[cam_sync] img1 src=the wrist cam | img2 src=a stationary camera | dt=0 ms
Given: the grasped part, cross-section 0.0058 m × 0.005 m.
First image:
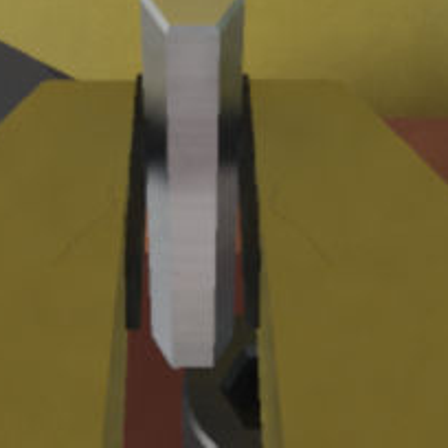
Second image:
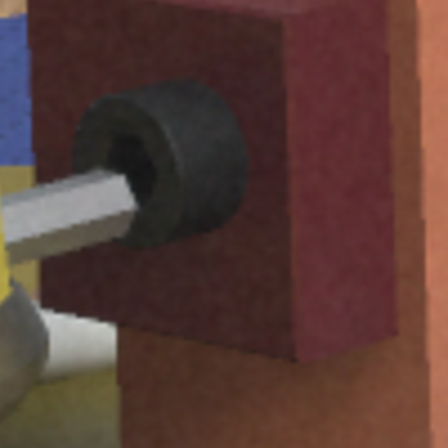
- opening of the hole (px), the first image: (270, 386)
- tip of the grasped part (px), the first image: (192, 337)
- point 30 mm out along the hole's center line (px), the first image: (287, 165)
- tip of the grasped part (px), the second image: (114, 201)
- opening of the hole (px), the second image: (125, 172)
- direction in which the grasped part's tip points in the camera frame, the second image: [0.71, -0.15, 0.69]
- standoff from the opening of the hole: 7.2 mm
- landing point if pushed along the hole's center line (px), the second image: (175, 185)
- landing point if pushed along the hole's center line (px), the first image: (192, 383)
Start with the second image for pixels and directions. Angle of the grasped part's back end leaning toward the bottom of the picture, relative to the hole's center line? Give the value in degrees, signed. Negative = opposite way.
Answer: 0
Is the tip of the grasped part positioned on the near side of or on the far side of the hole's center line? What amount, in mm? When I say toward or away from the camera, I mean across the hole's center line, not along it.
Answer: near side, 5.5 mm
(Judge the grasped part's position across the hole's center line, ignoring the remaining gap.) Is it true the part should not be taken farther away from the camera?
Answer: No
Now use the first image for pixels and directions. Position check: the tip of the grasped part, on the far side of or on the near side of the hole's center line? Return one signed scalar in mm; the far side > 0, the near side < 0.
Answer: 0.0
